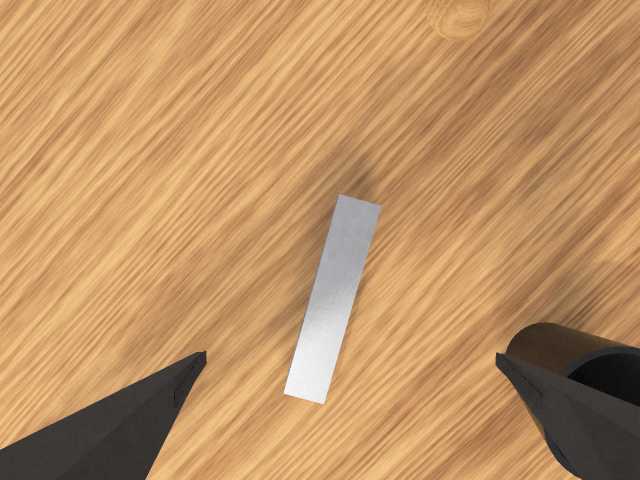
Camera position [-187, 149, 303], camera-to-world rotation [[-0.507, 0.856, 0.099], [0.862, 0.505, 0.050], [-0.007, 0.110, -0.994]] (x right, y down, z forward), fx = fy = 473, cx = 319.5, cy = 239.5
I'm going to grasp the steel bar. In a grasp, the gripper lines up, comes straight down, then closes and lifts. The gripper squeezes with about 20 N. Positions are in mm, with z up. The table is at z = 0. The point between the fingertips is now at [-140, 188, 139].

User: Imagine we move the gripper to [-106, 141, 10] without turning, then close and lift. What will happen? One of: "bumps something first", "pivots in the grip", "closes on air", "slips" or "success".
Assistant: bumps something first

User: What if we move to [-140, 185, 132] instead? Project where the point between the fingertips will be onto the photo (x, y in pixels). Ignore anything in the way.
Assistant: [342, 346]

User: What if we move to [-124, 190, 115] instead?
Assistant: [332, 371]
